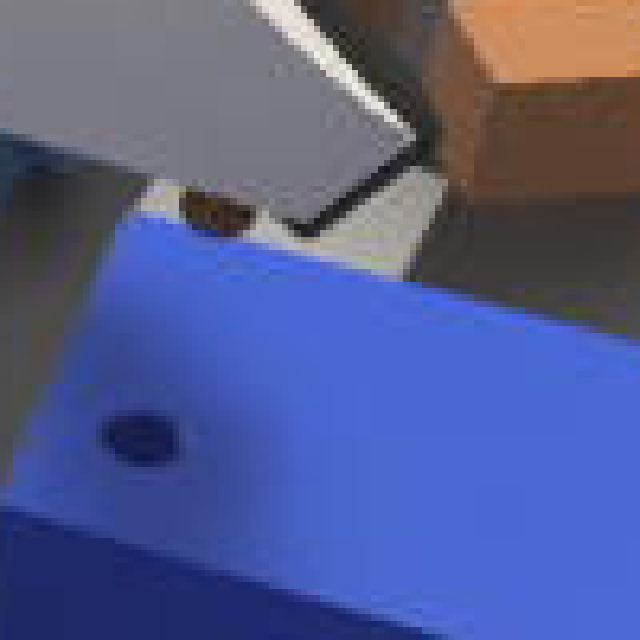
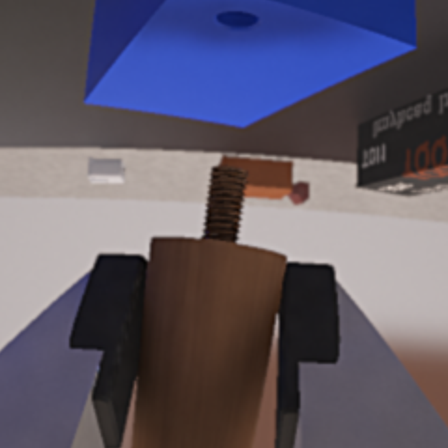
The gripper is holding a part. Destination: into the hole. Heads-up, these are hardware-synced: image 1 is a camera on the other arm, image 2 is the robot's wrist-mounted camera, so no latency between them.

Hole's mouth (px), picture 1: (143, 435)
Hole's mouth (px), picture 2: (237, 21)
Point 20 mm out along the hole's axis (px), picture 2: (230, 143)
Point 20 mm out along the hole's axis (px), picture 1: (177, 250)

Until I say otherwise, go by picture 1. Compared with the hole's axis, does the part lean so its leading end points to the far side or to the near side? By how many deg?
5° to the far side

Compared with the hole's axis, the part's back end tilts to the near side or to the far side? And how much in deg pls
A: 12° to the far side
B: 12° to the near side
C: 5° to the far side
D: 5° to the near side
D

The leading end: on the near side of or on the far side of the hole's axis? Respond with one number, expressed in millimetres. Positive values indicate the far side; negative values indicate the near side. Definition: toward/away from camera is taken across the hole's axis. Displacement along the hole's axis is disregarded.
1

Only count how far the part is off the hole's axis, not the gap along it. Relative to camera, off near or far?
Far
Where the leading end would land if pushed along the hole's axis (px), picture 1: (174, 434)
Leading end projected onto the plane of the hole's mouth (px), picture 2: (237, 28)

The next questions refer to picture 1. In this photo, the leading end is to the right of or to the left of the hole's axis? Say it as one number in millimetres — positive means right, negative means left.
2
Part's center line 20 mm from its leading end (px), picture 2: (211, 301)
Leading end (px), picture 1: (217, 214)
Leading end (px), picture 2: (229, 170)

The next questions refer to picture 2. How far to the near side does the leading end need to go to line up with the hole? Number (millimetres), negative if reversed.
3
